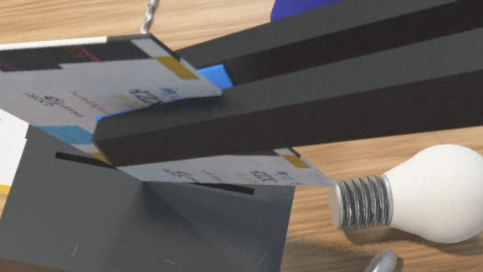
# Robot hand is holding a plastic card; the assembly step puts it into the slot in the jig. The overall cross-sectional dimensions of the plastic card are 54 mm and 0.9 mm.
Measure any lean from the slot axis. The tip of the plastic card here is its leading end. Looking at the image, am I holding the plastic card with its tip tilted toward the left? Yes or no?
No

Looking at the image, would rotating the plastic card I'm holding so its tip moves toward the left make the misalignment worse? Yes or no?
No

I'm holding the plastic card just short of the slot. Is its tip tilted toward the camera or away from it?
Away from the camera.

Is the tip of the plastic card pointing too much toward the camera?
No

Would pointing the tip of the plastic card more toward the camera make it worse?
No

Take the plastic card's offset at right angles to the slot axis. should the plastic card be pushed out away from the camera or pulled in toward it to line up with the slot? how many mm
pushed out away from the camera, 9 mm

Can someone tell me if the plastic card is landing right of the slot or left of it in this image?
It's landing right of it.

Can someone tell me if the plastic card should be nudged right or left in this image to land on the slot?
It should be nudged left.

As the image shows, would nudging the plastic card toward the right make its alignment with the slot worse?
Yes
